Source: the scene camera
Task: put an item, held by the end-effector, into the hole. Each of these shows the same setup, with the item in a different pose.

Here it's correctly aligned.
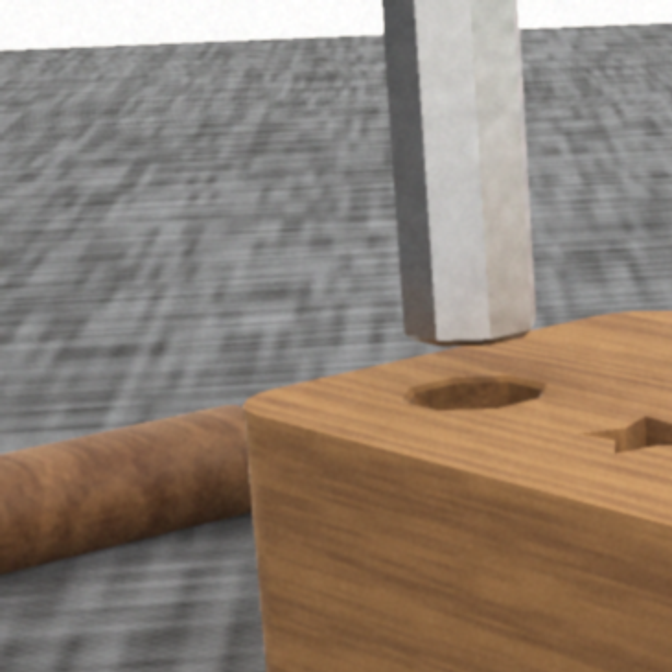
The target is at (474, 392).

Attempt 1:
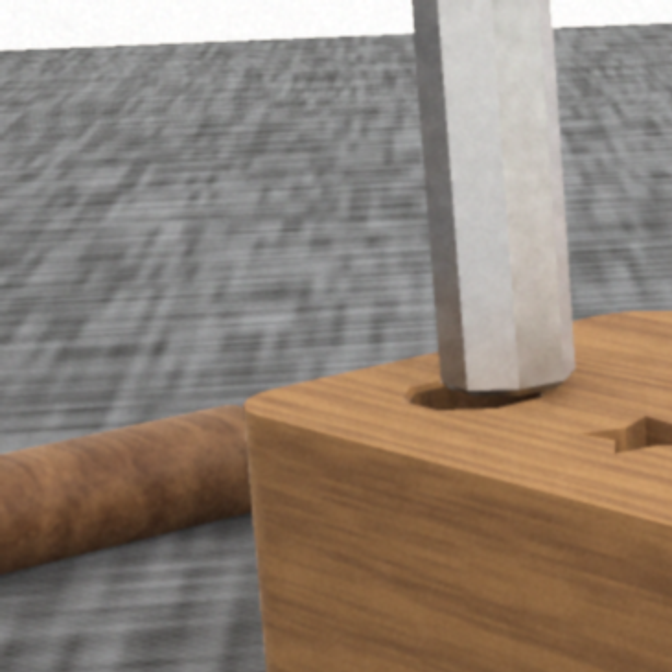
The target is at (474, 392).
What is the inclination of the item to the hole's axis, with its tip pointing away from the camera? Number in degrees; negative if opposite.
-1

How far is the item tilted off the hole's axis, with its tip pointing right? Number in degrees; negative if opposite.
1
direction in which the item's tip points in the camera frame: [0.04, 0.97, 0.25]

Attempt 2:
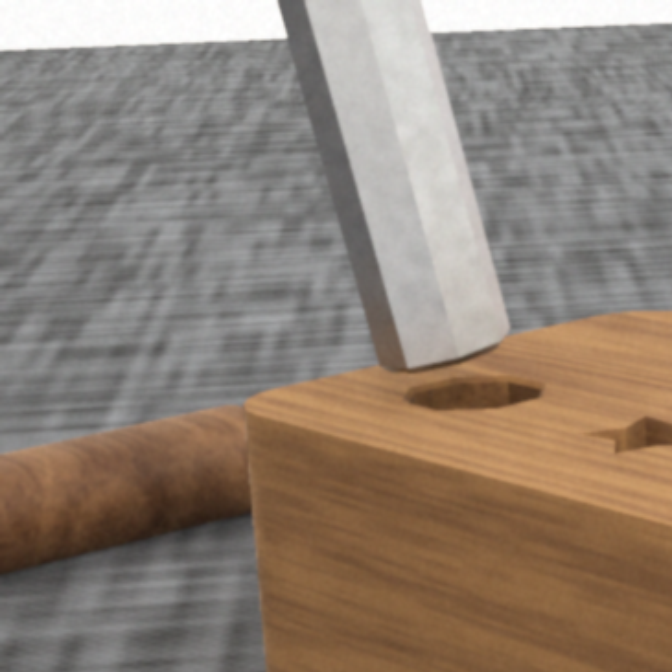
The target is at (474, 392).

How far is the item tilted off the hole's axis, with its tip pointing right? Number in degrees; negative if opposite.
11

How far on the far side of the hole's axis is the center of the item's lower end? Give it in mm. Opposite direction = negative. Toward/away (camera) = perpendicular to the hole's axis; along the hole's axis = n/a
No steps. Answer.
-0.4
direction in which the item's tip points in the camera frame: [0.22, 0.94, 0.26]

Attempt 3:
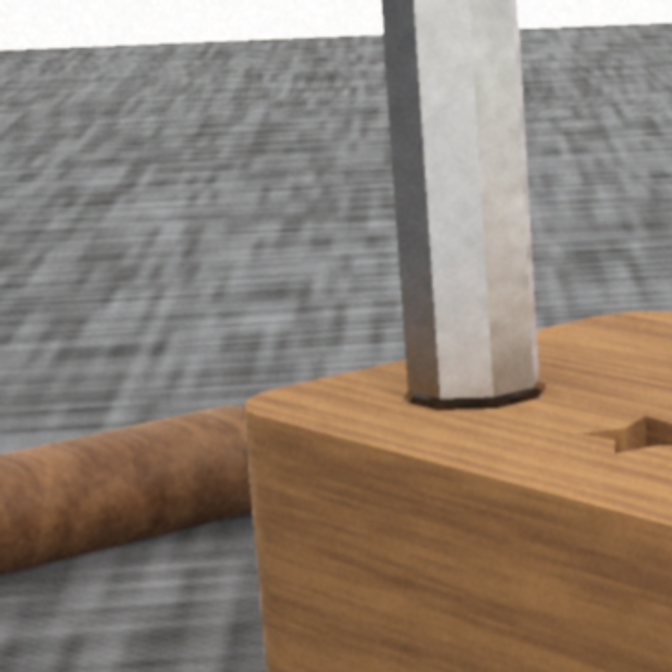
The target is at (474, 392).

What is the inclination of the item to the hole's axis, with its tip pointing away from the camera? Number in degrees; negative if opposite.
0

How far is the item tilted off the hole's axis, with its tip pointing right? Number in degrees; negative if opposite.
0

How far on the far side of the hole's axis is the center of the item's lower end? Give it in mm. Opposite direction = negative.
0.0
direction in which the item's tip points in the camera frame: [0.03, 0.96, 0.26]

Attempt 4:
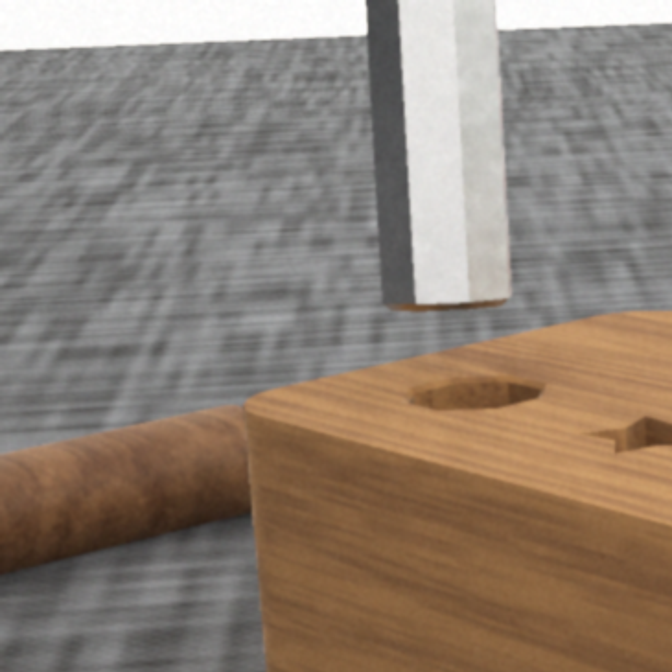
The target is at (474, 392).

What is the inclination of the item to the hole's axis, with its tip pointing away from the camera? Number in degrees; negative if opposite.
-8

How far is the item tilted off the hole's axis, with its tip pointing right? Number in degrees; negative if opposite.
-1

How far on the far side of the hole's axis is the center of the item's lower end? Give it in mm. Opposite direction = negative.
2.6
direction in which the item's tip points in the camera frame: [0.04, 0.99, 0.12]

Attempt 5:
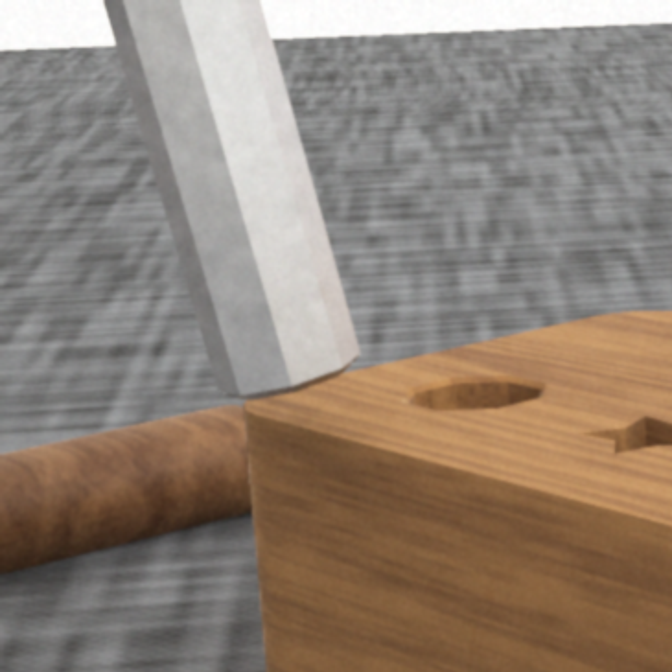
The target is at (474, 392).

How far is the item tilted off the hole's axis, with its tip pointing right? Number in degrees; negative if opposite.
11

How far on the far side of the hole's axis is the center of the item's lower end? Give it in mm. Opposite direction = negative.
-10.1
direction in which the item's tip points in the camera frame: [0.22, 0.94, 0.27]
